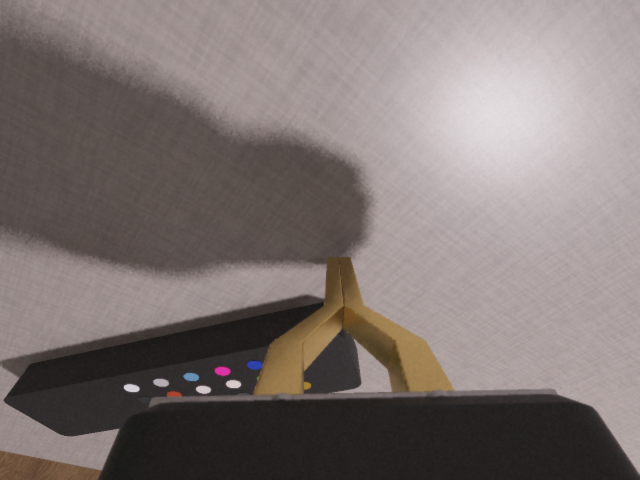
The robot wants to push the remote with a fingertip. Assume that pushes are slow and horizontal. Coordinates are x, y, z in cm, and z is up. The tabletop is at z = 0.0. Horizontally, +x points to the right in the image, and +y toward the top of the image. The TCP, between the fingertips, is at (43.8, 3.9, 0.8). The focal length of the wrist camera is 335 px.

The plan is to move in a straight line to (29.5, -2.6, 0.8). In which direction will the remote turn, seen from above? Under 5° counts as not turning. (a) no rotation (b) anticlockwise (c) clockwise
a

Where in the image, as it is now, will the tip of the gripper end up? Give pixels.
(53, 369)
